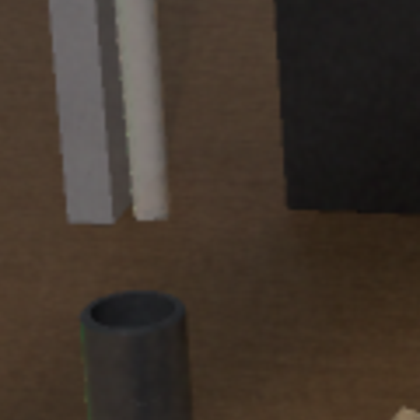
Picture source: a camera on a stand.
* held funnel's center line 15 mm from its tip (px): (143, 105)
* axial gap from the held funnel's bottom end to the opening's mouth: 15.3 mm

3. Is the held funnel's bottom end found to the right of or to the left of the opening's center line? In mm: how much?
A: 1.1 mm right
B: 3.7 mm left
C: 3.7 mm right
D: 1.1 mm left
C
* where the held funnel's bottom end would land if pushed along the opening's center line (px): (160, 322)
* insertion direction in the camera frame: [0.07, 0.96, 0.27]
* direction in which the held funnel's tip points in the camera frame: [0.08, 0.99, 0.08]

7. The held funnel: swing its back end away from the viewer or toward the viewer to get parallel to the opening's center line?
toward

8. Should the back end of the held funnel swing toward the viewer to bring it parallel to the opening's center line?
yes
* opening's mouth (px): (132, 310)
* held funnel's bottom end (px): (152, 216)

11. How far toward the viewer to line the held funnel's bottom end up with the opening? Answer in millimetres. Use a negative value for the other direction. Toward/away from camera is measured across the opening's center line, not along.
-5.0
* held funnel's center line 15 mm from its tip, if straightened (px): (144, 110)
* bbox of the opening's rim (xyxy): [90, 293, 175, 327]
